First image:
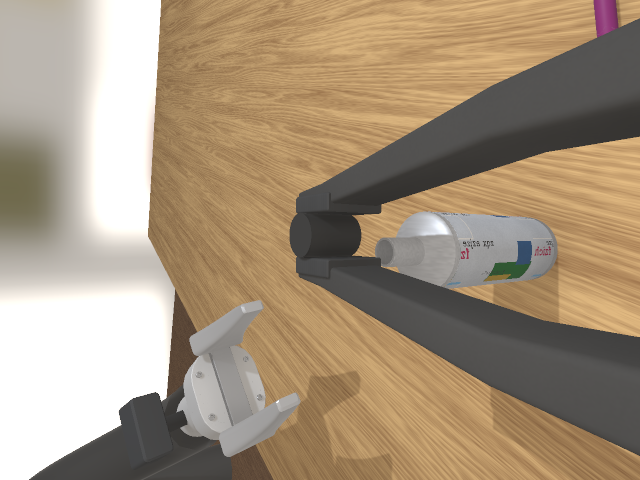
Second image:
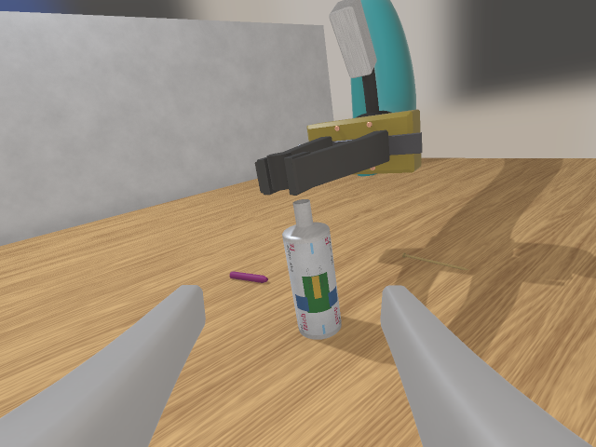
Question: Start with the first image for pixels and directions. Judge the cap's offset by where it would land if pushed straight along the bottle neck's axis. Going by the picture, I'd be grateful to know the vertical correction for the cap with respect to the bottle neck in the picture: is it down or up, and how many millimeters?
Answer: Down, 7.2 mm

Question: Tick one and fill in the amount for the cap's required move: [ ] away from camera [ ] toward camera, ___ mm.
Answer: Toward camera, 7.9 mm
